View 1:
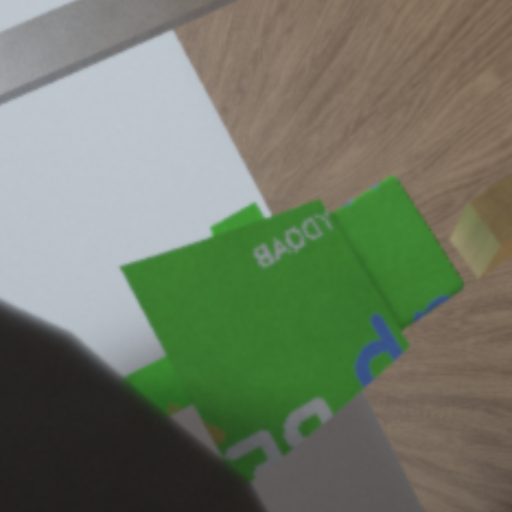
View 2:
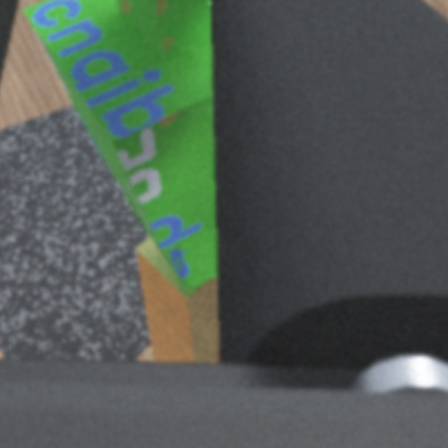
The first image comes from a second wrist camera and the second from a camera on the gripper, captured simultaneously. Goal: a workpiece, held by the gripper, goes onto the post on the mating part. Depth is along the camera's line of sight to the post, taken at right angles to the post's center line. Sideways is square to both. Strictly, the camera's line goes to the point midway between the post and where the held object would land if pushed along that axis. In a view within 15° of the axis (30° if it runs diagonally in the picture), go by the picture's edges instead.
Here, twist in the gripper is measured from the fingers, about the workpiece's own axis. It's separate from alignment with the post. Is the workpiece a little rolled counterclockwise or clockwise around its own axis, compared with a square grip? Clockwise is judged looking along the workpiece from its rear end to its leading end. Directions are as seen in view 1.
Counterclockwise
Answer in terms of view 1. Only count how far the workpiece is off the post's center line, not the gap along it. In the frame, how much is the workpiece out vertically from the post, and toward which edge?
5 mm, toward the top edge
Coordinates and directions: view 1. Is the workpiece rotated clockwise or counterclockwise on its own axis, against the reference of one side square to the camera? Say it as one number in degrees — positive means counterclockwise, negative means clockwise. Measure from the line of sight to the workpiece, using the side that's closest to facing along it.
+1.5
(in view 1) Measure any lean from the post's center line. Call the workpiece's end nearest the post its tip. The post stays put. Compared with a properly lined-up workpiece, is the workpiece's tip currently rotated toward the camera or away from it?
The tip is rotated 6.3° toward the camera.
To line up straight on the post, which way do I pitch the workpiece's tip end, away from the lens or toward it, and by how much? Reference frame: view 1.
Away from the lens, 6.3°
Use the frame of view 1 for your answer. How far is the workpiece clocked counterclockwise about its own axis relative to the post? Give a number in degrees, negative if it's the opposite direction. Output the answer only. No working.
-13.0
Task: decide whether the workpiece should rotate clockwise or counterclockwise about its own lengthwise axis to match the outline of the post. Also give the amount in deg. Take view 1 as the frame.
13.0 degrees counterclockwise
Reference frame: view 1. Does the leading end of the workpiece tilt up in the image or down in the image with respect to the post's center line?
Up
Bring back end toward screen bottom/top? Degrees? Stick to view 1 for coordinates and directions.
Toward screen top, 2.0°
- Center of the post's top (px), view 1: [473, 242]
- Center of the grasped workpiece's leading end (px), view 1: [413, 243]
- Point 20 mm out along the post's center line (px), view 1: [359, 313]
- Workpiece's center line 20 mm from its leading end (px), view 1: [291, 320]
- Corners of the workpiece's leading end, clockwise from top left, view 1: [394, 171], [467, 286], [428, 304], [368, 208]
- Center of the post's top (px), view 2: [179, 257]
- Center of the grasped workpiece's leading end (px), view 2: [204, 213]
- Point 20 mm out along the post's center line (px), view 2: [168, 170]
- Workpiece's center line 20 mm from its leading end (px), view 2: [184, 113]
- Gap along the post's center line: 9 mm
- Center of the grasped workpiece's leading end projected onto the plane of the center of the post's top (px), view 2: [207, 249]
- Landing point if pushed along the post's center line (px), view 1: [460, 214]
